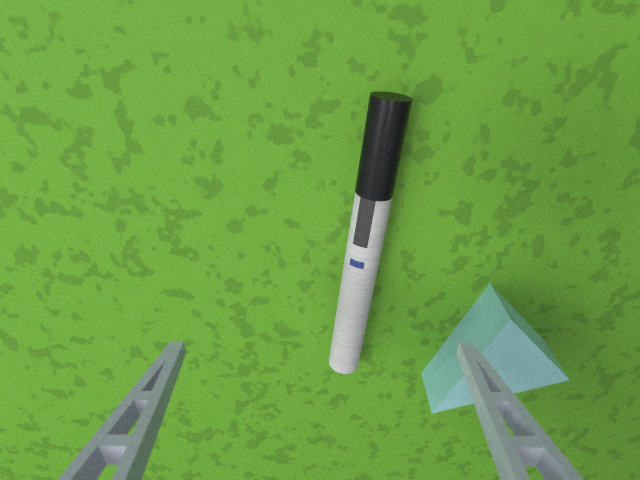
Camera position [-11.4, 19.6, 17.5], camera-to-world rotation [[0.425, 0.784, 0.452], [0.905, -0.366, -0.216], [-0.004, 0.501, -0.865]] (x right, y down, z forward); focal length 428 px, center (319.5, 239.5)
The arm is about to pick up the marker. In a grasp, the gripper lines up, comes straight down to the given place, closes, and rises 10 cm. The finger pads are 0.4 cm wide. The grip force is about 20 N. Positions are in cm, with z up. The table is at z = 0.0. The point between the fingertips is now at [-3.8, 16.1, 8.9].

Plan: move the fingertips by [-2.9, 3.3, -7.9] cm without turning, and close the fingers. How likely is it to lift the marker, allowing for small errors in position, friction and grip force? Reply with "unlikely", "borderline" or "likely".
borderline

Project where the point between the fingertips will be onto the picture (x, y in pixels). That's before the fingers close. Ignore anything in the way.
[368, 121]
